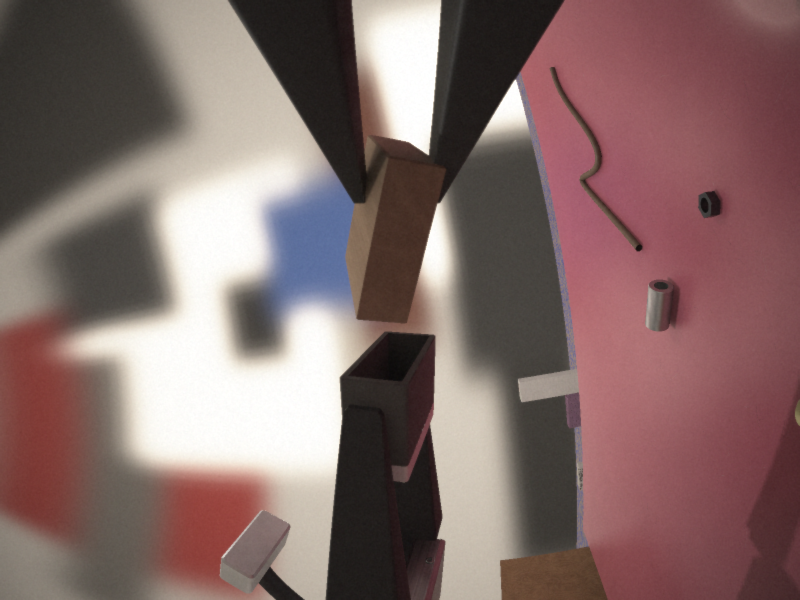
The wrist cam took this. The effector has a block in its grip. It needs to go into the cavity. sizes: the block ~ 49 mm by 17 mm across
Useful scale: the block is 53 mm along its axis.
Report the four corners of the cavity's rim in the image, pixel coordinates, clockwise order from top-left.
(388, 332), (429, 335), (402, 381), (347, 375)
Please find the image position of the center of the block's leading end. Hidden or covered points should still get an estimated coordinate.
(371, 287)
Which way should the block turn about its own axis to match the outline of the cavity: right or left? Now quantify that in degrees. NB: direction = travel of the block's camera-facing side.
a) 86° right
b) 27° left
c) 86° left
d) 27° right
b
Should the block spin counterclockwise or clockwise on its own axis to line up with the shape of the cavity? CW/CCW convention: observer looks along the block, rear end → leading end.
Clockwise
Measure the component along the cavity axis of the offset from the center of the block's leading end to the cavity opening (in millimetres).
25.8 mm
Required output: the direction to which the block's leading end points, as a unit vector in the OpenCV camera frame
[-0.21, 0.86, 0.46]
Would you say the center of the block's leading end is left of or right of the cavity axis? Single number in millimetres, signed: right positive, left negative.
-8.2
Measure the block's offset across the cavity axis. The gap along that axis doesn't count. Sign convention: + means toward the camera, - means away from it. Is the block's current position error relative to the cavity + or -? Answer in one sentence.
The error is -.
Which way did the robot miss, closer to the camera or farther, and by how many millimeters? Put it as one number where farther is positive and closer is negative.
+2.1 mm
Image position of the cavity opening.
(394, 353)
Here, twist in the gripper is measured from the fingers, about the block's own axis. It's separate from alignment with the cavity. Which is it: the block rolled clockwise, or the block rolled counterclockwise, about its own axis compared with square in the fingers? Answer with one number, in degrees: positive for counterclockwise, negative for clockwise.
11
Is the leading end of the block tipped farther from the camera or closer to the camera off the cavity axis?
Farther
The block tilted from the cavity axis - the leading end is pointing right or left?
Left
